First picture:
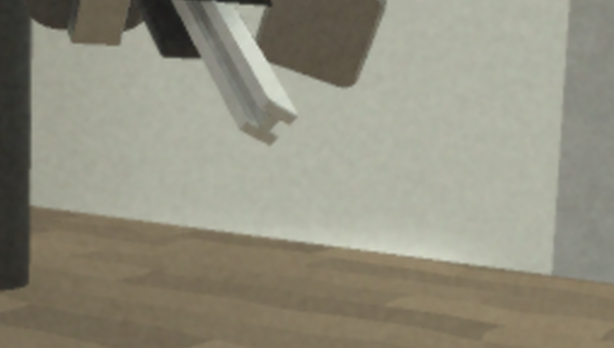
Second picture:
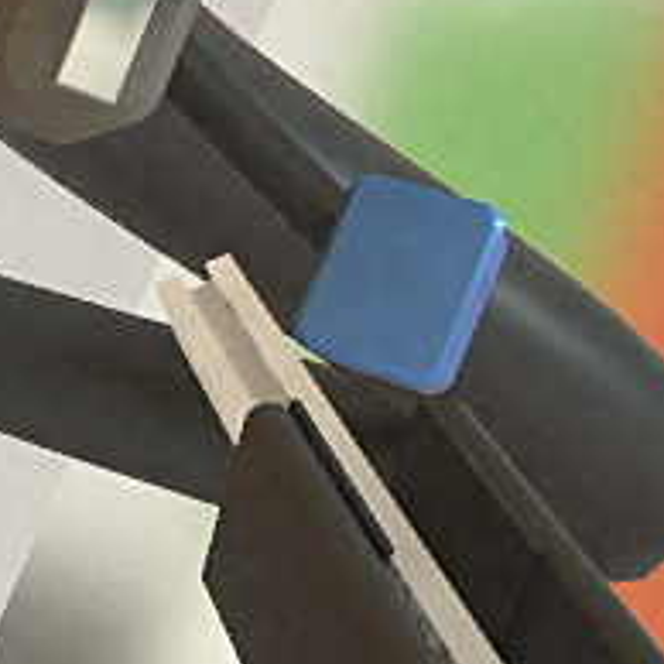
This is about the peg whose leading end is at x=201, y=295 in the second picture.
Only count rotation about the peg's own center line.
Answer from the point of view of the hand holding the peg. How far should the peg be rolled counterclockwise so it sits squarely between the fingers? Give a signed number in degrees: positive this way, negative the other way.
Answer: -27.5
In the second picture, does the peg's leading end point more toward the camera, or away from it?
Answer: away
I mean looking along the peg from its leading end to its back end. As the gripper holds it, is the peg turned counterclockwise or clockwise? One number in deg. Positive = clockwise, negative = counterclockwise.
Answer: 27.5
